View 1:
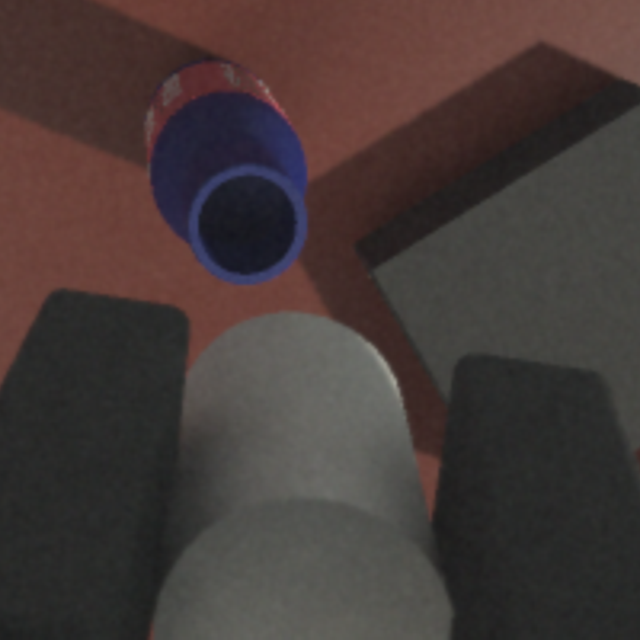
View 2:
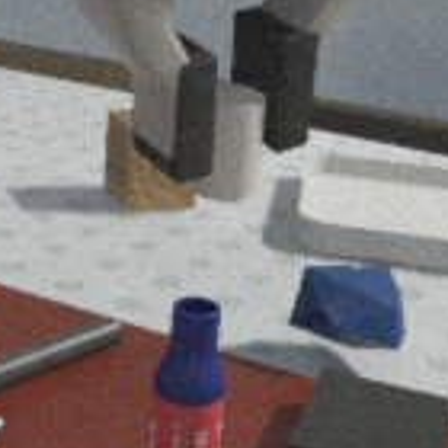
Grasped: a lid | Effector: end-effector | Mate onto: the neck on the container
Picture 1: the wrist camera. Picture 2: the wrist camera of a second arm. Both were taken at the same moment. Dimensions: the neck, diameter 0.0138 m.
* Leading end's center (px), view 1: [290, 419]
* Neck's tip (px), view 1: [247, 224]
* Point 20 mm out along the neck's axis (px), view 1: [269, 285]
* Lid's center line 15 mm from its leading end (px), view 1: [297, 536]
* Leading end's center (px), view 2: [221, 186]
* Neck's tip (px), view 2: [197, 306]
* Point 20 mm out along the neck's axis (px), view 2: [203, 239]
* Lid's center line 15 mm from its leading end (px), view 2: [225, 133]
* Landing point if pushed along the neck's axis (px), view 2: [208, 313]
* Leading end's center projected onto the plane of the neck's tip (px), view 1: [244, 271]

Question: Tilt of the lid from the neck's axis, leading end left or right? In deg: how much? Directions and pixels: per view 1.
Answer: 8 degrees right

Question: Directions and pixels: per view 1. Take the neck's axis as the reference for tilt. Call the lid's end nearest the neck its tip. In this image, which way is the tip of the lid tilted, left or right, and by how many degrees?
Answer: Right, 8 degrees

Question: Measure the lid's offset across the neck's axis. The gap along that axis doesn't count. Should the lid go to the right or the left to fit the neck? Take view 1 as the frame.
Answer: It should go to the right.

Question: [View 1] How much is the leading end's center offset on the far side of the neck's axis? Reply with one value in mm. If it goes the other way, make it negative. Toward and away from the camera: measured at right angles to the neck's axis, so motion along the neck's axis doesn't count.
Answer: +5

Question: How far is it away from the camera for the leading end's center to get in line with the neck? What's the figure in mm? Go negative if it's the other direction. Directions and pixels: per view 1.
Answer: -5
